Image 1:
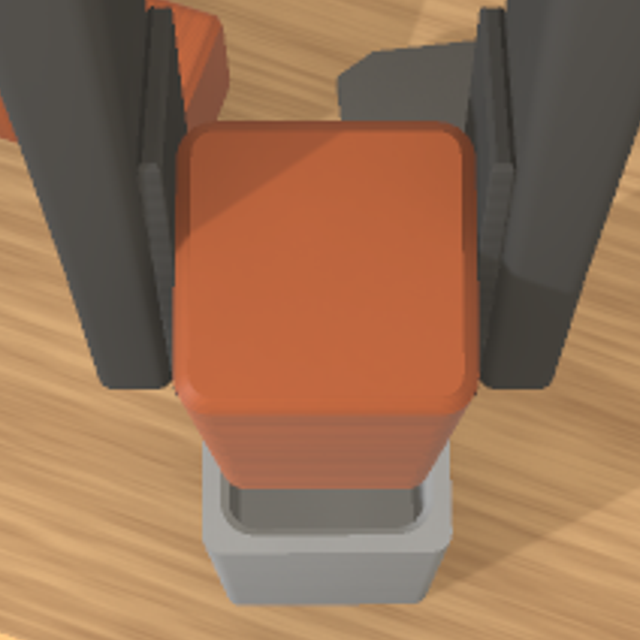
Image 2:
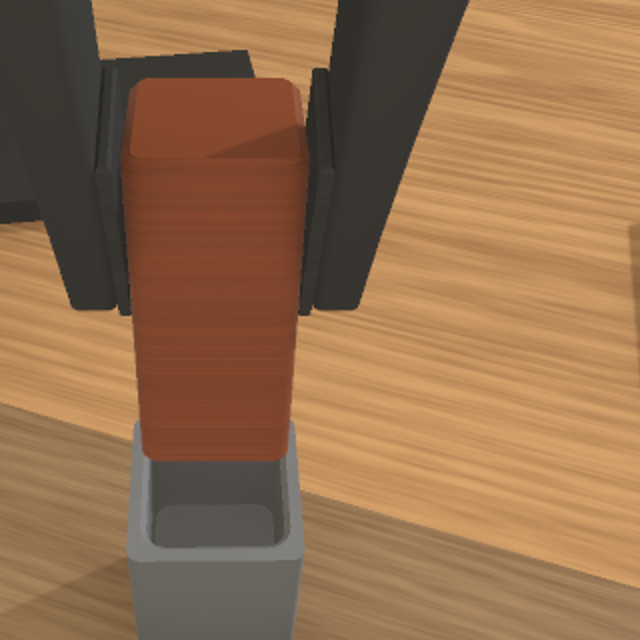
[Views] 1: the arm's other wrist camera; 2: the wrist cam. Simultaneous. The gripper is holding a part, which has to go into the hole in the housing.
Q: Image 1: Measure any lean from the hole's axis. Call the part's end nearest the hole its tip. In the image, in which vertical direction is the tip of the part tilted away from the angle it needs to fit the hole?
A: Up

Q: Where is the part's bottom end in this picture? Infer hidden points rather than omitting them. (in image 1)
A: (325, 387)

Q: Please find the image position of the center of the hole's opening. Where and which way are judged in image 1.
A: (326, 431)

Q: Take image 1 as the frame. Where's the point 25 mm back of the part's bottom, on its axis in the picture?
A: (325, 340)

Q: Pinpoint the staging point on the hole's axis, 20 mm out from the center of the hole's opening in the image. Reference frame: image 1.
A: (326, 385)

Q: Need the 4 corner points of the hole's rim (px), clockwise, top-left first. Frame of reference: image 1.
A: (229, 339), (420, 337), (425, 526), (228, 527)

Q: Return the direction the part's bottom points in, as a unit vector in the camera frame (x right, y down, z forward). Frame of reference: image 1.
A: [0.00, 0.16, 0.99]

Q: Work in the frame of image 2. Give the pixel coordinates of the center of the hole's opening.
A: (214, 484)

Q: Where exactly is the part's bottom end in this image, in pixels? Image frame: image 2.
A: (215, 412)

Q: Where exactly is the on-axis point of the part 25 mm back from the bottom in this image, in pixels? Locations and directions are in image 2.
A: (214, 292)

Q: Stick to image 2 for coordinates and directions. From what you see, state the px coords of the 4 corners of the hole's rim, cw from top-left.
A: (150, 431), (278, 430), (285, 543), (145, 544)

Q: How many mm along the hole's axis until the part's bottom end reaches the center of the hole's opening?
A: 20.4 mm

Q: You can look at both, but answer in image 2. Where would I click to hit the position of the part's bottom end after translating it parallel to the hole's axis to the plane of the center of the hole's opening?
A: (214, 483)

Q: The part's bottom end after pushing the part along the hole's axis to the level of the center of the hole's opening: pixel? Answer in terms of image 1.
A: (326, 433)
